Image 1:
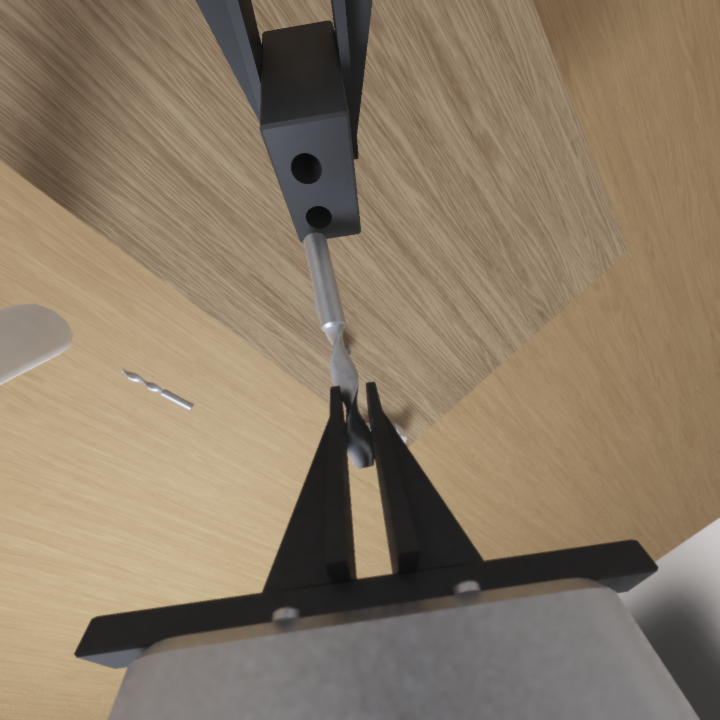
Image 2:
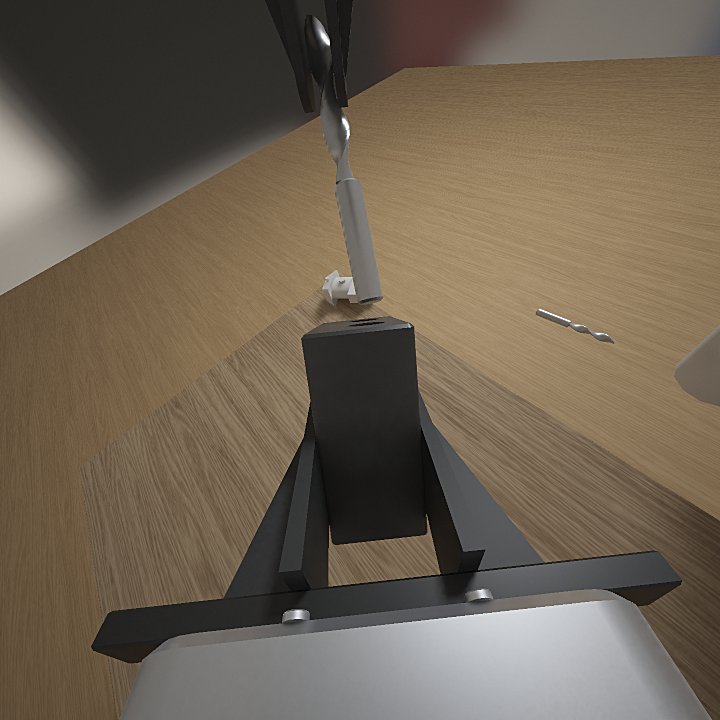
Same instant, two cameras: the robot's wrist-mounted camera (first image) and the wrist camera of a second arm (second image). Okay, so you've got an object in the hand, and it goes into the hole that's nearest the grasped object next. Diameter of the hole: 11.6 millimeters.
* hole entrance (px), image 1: (318, 217)
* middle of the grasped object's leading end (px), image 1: (314, 239)
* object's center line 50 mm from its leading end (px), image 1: (336, 339)
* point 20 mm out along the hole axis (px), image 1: (321, 252)
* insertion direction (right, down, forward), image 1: [-0.12, -0.92, 0.38]
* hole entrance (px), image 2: (364, 320)
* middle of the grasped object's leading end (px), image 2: (371, 302)
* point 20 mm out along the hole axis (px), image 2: (358, 265)
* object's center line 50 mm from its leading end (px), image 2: (344, 172)
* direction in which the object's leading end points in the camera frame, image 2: [0.20, 0.97, 0.10]
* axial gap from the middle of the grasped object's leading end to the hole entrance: 6.4 mm
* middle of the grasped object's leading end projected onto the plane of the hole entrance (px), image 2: (372, 318)
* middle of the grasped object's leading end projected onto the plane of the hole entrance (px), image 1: (313, 229)
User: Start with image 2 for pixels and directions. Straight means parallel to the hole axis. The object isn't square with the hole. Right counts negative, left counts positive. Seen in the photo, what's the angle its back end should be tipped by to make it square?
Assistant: -6°
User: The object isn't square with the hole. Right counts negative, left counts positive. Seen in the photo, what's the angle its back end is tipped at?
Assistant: 6°
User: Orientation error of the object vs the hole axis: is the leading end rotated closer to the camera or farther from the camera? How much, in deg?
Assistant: closer, 7°
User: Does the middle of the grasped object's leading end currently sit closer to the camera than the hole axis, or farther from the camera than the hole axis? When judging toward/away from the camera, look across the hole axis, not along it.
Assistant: farther
